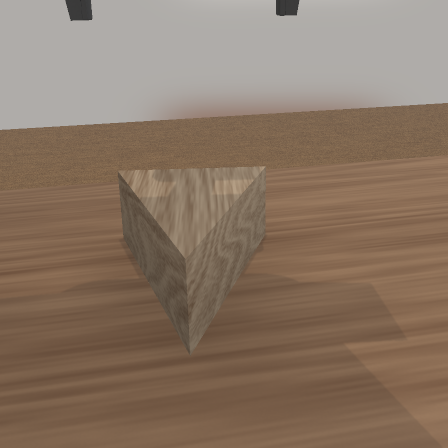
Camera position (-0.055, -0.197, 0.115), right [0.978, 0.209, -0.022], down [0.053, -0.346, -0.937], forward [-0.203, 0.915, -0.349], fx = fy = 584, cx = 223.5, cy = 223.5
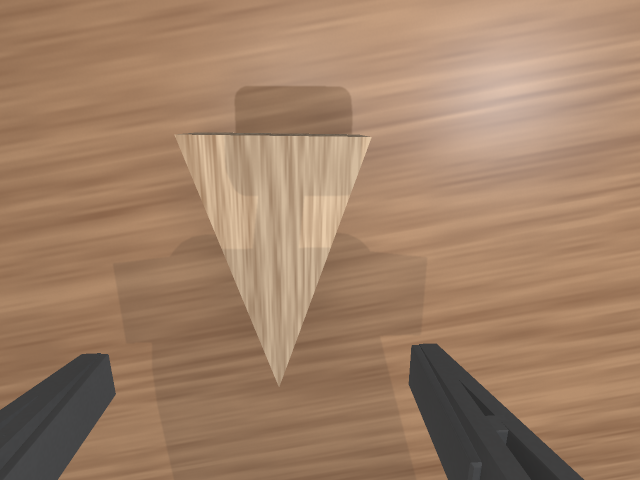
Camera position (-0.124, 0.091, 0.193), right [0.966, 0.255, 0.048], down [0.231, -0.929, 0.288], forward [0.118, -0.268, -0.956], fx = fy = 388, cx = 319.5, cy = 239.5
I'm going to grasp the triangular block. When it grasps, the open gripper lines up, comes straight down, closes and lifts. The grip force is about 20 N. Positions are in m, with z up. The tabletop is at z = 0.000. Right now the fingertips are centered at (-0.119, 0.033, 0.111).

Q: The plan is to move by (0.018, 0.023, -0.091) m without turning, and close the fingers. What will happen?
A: A finger hits the triangular block on the way in.

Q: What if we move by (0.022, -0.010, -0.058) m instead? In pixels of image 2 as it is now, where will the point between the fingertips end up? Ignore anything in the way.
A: (324, 312)

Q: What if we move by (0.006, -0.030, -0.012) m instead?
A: (264, 434)
